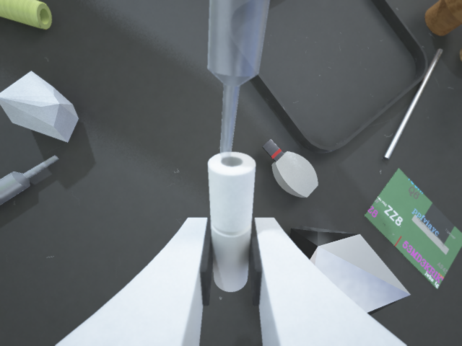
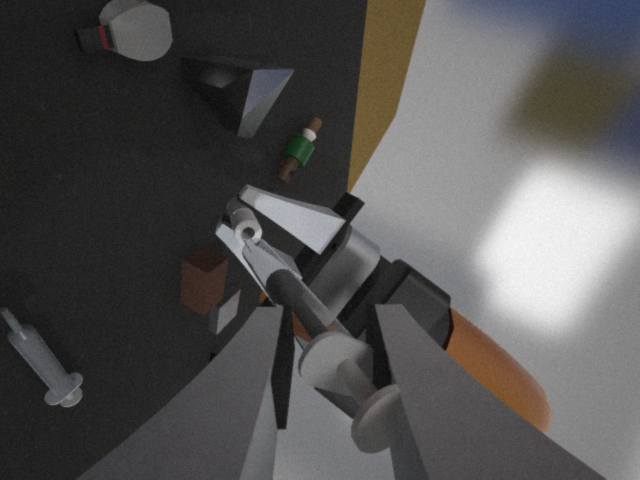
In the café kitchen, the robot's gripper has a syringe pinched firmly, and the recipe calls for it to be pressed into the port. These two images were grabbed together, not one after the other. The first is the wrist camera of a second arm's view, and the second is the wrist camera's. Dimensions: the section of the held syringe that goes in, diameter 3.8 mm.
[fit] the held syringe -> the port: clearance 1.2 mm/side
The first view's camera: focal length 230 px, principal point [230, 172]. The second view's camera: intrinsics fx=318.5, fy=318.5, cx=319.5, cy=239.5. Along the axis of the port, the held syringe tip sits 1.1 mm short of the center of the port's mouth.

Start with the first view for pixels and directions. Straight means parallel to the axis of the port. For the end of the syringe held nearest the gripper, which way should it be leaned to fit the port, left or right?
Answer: left
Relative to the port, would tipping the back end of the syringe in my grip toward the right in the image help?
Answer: No
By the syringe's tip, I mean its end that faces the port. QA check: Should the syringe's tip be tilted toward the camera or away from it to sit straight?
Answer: The tip should be tilted 5° toward the camera.
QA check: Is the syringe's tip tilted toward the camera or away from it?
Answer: The tip is tilted 5° away from the camera.
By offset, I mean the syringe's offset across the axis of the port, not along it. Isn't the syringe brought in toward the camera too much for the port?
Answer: No
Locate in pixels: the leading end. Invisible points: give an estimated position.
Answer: [225, 154]
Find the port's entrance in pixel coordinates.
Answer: [231, 161]
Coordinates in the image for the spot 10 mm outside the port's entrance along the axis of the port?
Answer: [232, 126]
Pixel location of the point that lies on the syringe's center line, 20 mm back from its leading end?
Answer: [232, 79]
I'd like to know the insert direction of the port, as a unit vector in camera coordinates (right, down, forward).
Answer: [-0.01, 0.86, 0.51]
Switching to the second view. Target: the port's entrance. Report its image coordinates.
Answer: [248, 233]
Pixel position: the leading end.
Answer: [243, 235]
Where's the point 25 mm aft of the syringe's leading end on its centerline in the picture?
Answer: [257, 253]
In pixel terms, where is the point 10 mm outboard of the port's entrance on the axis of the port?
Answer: [251, 240]
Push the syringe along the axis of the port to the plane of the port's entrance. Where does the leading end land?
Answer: [243, 234]
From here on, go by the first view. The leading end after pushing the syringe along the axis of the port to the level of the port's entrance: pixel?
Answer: [225, 158]
